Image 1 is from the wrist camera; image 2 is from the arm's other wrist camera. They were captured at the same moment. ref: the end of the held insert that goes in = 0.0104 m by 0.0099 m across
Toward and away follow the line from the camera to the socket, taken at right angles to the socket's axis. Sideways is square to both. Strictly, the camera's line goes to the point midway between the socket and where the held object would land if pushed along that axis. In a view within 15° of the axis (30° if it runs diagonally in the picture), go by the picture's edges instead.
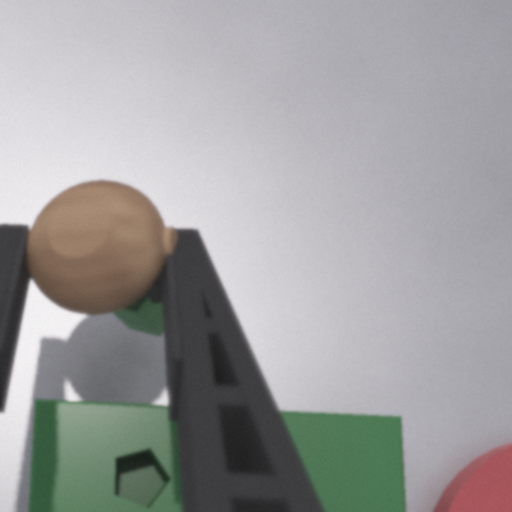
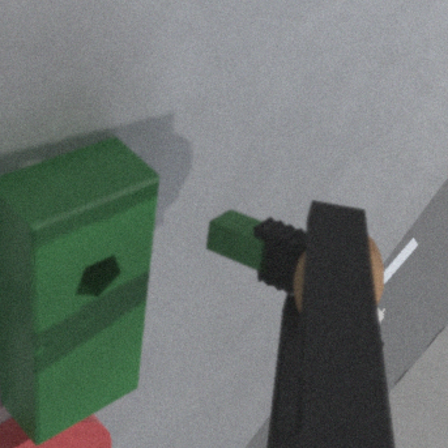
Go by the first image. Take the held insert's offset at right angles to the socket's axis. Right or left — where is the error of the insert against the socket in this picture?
Right
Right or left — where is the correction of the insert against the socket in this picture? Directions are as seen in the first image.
Left
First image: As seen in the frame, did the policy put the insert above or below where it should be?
Above
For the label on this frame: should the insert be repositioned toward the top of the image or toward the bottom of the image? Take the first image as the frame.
Bottom
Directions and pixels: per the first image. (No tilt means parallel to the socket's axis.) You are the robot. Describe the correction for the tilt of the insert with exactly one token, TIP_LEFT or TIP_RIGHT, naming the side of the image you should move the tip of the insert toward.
TIP_LEFT
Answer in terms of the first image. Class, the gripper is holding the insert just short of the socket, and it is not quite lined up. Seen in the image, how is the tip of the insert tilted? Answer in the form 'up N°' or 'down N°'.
down 6°
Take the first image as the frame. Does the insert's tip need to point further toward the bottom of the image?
No
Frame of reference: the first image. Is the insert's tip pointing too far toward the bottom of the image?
Yes
